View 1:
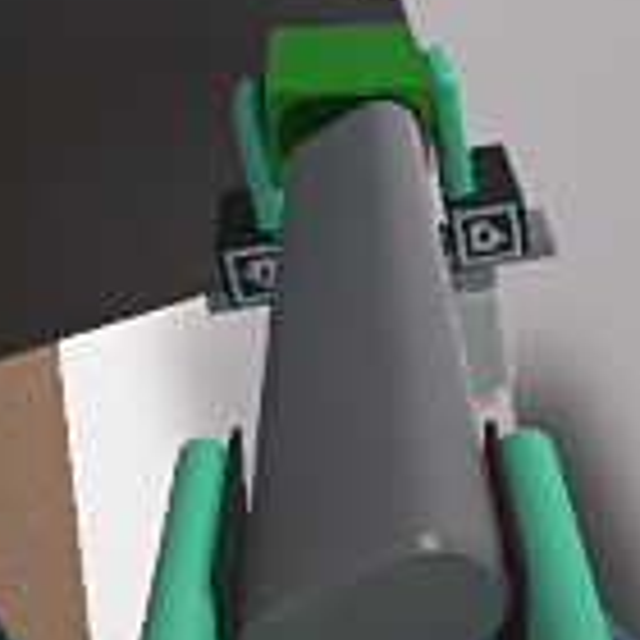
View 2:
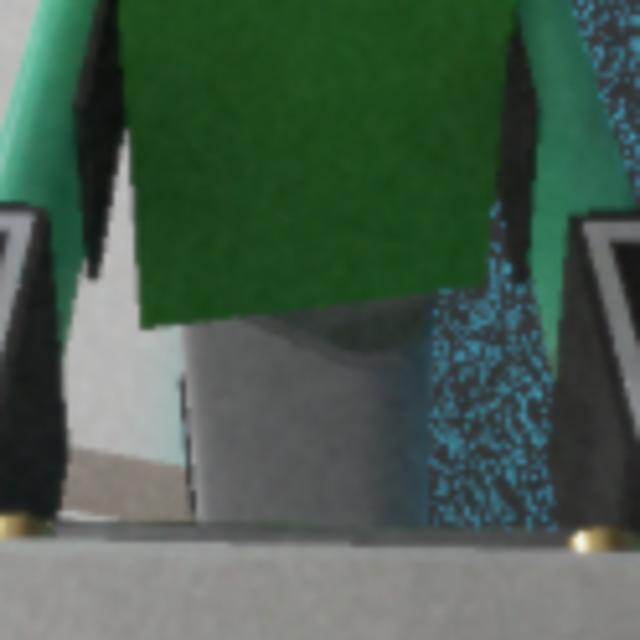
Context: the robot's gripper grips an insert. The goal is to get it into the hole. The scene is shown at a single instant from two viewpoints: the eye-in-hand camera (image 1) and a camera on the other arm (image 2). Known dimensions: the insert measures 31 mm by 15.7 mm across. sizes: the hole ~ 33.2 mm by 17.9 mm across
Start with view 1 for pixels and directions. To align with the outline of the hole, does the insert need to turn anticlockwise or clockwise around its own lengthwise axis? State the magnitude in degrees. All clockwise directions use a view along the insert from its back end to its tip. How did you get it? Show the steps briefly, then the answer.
Across its tip, its midline runs from [295, 185] to [408, 117]
Matched to the hole, that would run from [284, 153] to [418, 149]
So it's rolled about 31° anticlockwise
Final answer: 31° clockwise
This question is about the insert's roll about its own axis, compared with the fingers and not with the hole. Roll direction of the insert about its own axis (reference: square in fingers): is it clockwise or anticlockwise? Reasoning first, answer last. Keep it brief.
Across its tip, its midline runs from [295, 185] to [408, 117]
Square in the fingers, that would run from [284, 153] to [418, 149]
So it's rolled about 31° anticlockwise
Final answer: Anticlockwise
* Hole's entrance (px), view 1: [349, 134]
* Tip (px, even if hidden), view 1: [351, 151]
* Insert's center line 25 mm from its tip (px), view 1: [353, 207]
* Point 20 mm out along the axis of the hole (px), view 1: [354, 174]
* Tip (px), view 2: [300, 260]
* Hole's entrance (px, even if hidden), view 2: [300, 210]
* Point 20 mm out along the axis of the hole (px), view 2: [298, 325]
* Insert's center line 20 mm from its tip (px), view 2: [304, 371]
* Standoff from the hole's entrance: 6.9 mm
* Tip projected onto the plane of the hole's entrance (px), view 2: [301, 219]
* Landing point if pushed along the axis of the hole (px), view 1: [349, 138]
